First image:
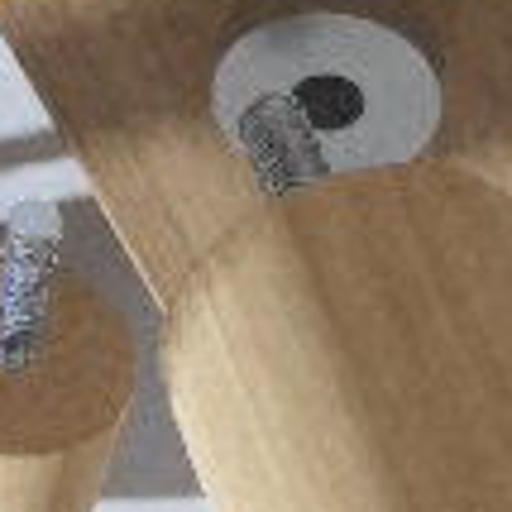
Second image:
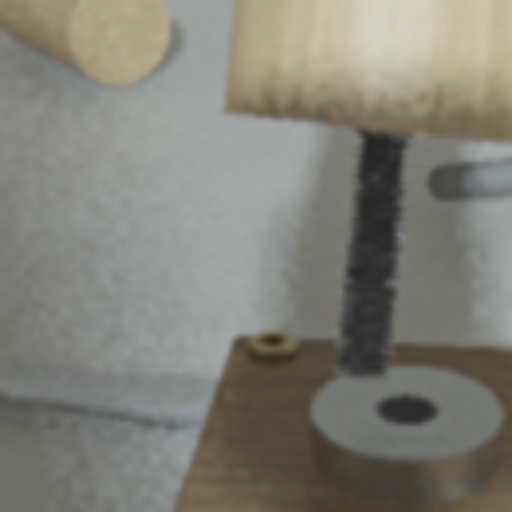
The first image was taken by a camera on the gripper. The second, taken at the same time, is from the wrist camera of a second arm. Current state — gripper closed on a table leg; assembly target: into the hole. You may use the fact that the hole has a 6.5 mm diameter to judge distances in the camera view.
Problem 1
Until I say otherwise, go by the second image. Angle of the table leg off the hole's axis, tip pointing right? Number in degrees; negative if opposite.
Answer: -4

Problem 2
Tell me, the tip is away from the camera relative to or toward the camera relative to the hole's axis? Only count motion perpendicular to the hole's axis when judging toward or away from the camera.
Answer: toward

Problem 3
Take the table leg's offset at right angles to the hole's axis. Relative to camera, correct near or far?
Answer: Far

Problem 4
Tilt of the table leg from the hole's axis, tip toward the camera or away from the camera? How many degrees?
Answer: 18° toward

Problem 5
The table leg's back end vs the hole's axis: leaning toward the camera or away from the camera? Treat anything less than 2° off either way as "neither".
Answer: away

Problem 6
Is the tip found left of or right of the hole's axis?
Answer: left

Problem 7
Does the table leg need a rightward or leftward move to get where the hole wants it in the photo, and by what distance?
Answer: Rightward, 5 mm

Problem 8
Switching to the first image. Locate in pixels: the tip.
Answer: [269, 118]

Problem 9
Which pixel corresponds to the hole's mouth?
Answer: [326, 102]

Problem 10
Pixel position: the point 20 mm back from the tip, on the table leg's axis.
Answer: [340, 285]

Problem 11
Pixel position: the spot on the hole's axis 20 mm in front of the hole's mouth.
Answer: [318, 277]

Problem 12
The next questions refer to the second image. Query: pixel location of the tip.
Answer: [361, 374]

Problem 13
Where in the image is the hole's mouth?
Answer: [407, 409]

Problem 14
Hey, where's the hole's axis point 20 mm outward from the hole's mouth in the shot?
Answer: [413, 228]

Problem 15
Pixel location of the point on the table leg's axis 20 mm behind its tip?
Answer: [380, 171]

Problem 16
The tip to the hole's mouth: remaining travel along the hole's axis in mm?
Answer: 6 mm

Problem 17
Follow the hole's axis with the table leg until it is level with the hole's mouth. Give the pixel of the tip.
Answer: [360, 423]

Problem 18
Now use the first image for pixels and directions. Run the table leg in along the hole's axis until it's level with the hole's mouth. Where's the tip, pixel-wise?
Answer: [272, 71]

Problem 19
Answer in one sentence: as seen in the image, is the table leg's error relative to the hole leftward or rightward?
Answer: Its error is leftward.
